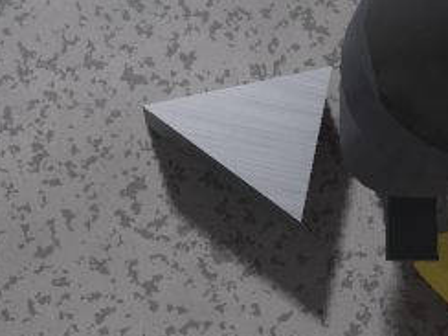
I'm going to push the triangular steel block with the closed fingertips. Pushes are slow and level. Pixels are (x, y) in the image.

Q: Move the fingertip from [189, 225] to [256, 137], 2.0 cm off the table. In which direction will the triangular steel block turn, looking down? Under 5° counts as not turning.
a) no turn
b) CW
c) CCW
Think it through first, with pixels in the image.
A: In the image, it goes mostly up.
The center of mass is at [255, 139].
The push's line passes through the center of mass.
Pushing up, through the center of mass, slides it with almost no turn.
Answer: a
